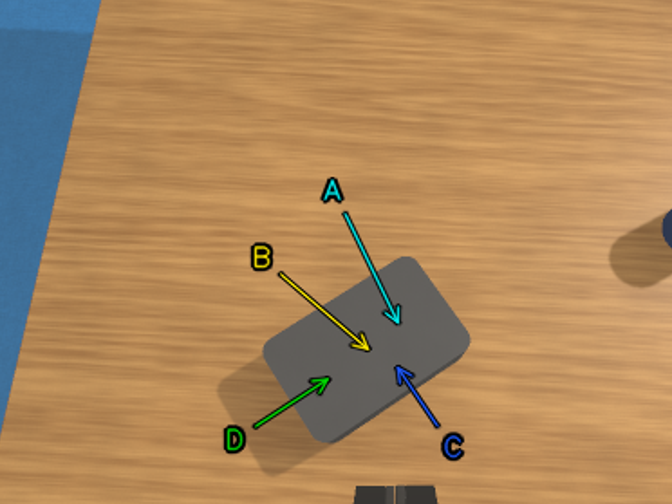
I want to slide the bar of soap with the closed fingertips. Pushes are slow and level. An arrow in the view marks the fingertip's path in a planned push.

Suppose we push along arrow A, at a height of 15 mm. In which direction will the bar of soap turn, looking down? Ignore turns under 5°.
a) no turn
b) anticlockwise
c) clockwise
c
